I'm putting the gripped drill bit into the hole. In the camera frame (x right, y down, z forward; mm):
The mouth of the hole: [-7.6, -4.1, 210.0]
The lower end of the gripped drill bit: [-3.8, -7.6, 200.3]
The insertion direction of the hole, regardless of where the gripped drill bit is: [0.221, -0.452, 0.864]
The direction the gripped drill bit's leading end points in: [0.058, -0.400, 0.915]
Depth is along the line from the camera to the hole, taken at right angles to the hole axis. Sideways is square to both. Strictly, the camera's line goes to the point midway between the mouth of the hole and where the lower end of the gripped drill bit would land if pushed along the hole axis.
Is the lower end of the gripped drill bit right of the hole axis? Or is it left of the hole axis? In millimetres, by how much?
Right, 1.2 mm
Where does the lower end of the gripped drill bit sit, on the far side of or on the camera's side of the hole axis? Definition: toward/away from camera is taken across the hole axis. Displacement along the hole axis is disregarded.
Camera's side
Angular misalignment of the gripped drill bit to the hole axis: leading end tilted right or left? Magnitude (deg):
Left, 7°
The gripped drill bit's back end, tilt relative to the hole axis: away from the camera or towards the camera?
Towards
